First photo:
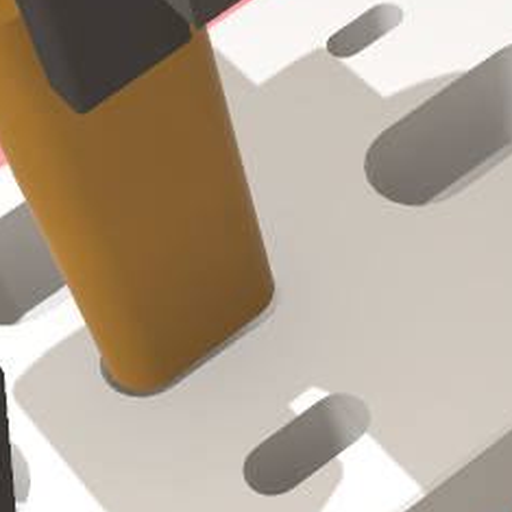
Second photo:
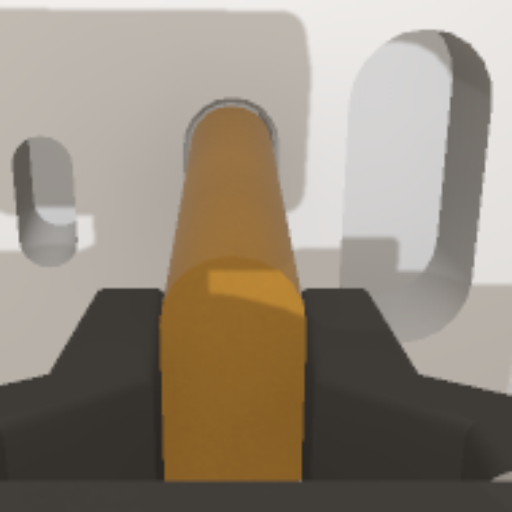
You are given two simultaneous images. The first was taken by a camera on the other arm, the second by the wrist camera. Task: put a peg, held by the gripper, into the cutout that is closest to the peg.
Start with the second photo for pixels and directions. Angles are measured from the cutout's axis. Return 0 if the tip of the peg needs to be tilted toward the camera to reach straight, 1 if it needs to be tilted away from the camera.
0
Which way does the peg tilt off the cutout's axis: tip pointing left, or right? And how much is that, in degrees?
4° right
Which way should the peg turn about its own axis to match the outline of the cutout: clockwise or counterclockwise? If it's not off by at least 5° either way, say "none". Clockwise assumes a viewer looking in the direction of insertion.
none
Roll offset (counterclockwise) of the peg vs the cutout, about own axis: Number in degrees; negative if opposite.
0
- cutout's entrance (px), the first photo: (191, 324)
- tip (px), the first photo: (190, 322)
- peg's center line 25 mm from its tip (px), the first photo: (161, 241)
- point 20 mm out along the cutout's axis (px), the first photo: (166, 255)
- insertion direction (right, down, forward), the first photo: [0.16, 0.48, 0.86]
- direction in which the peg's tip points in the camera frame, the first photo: [0.14, 0.42, 0.90]
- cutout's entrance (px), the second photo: (231, 200)
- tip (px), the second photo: (231, 201)
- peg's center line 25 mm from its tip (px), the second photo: (231, 239)
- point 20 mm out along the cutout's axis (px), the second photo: (239, 232)
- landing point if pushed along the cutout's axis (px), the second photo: (230, 200)
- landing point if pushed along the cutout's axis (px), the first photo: (191, 325)
